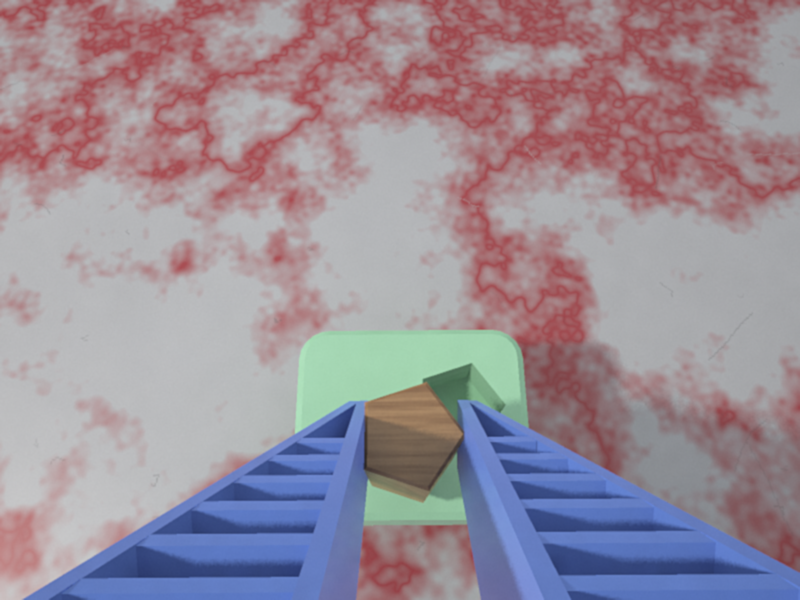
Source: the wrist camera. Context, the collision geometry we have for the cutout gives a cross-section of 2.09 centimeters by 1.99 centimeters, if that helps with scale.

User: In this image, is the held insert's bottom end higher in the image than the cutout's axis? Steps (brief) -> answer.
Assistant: Tip at [408, 458], cutout at [459, 405]
Gap along the axis ≈ 5.1 mm
Pushed straight in, it lands at [408, 461]
Its miss has a component of 56.3 px down in the image
Scale that way ≈ 4.28 px/mm
Offset = 56.3 / 4.28 = 13.2 mm
Final answer: No
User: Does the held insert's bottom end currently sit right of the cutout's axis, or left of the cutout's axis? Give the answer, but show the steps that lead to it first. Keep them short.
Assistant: Tip at [408, 458], cutout at [459, 405]
Gap along the axis ≈ 5.1 mm
Pushed straight in, it lands at [408, 461]
Its miss has a component of 52.6 px left
Scale that way ≈ 4.24 px/mm
Offset = 52.6 / 4.24 = 12.4 mm
Final answer: Left
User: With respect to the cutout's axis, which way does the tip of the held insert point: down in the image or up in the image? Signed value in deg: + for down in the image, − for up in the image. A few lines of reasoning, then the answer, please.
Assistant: Tip at [408, 458]
30 mm back along its center line: [410, 436]
If it were straight, that would be at [410, 436]
The difference has a component of 0.5 px up in the image
At about 5.67 px/mm, that's 0.5 / 5.67 = 0.1 mm
Its tail end leans asin(0.1 / 30) = 0° that way
Final answer: 0
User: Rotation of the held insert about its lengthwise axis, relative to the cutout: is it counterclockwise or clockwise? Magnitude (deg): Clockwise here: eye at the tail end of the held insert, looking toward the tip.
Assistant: 0°
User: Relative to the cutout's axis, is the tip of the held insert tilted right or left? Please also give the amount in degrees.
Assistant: 0°
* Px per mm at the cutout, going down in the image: 4.1
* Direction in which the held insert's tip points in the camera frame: [0.00, 0.37, 0.93]
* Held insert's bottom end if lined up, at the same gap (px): [461, 400]
